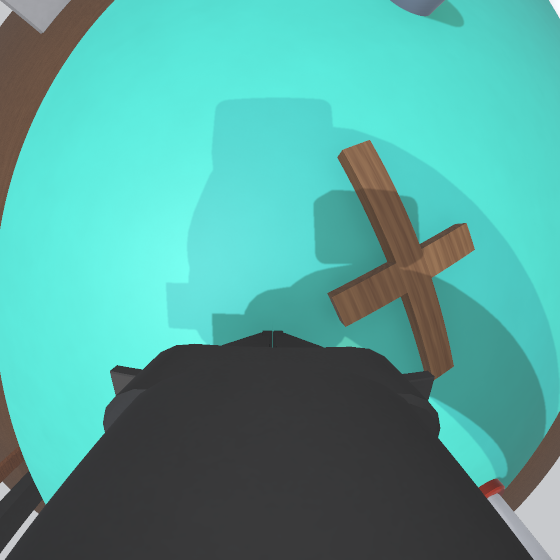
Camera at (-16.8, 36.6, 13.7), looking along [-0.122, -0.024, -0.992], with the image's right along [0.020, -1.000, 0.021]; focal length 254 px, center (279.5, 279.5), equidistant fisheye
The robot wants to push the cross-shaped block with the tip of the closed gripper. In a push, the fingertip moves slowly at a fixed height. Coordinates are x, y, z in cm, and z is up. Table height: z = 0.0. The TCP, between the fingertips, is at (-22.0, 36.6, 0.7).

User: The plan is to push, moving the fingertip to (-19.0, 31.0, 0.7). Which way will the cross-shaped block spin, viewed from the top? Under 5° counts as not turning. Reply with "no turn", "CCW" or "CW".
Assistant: no turn

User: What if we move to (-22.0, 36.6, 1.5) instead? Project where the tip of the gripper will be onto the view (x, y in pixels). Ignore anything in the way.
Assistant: (272, 350)

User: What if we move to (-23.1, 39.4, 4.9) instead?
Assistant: (205, 402)
